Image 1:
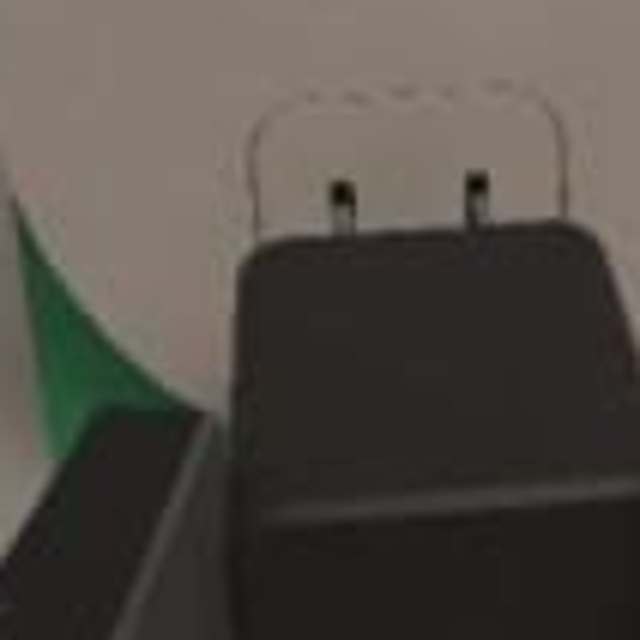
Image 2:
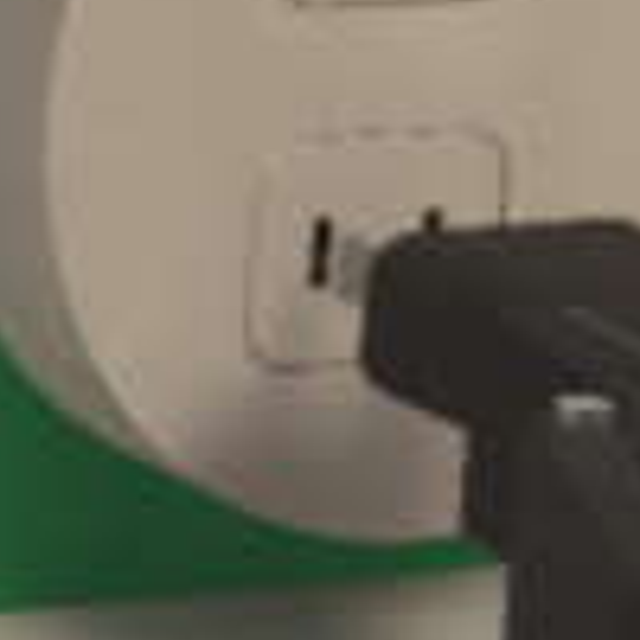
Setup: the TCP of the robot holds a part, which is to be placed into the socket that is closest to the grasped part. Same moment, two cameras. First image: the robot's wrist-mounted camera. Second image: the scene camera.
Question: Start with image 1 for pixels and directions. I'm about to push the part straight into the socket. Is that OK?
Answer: Yes. It's lined up and straight, so guide it straight in.

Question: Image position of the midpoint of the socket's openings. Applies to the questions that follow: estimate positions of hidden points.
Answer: (410, 211)

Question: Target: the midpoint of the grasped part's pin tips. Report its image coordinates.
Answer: (413, 229)

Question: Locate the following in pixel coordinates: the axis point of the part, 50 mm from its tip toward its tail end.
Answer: (453, 514)

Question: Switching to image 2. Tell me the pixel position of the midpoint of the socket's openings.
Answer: (376, 248)

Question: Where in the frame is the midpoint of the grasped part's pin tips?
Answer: (396, 259)

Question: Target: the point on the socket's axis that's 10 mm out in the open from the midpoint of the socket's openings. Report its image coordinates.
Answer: (436, 273)

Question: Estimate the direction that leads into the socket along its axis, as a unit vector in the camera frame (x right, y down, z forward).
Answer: [-0.35, -0.23, 0.91]

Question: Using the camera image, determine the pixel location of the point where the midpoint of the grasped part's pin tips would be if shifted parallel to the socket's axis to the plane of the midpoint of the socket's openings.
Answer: (375, 251)

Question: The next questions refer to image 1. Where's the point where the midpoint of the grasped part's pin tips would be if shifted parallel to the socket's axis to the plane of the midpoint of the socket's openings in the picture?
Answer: (411, 214)
